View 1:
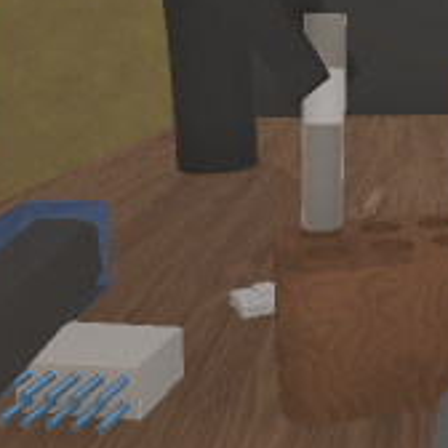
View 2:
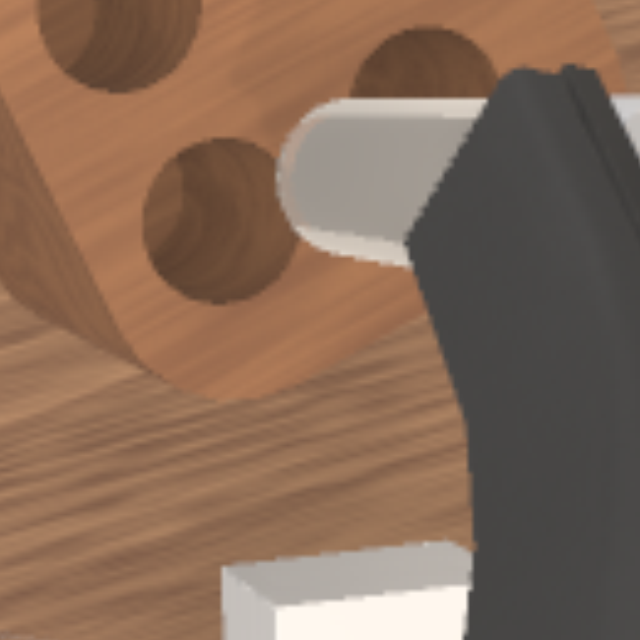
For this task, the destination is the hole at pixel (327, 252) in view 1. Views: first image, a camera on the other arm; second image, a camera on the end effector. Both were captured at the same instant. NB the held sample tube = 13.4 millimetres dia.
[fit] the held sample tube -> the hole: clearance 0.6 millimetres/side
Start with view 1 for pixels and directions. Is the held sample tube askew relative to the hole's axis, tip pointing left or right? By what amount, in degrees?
Left, 2°
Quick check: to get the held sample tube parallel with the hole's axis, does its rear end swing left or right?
Left
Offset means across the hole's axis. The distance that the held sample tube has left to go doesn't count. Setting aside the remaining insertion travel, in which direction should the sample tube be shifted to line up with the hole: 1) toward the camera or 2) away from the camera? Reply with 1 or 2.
1
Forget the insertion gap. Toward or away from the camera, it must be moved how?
Toward the camera
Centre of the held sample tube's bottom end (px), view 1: (322, 227)
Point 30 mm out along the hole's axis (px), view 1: (325, 159)
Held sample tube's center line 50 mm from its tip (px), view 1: (324, 77)
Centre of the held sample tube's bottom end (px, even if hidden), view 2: (347, 176)
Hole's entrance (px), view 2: (426, 109)
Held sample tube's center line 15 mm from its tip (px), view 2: (421, 183)
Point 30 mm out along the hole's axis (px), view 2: (605, 124)
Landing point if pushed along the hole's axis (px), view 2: (324, 172)
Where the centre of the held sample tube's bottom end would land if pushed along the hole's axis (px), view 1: (322, 241)
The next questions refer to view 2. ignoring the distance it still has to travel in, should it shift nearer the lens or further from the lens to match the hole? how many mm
further from the lens, 9 mm
